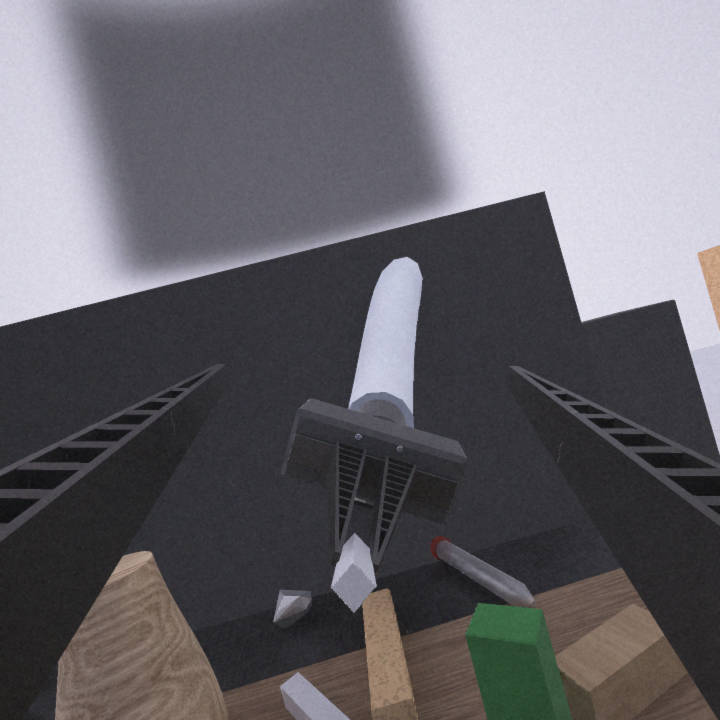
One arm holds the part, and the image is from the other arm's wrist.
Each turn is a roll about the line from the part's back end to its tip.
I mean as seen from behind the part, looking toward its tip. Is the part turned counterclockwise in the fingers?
yes
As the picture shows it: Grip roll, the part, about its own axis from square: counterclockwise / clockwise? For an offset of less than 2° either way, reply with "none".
clockwise
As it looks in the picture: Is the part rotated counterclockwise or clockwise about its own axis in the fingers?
clockwise
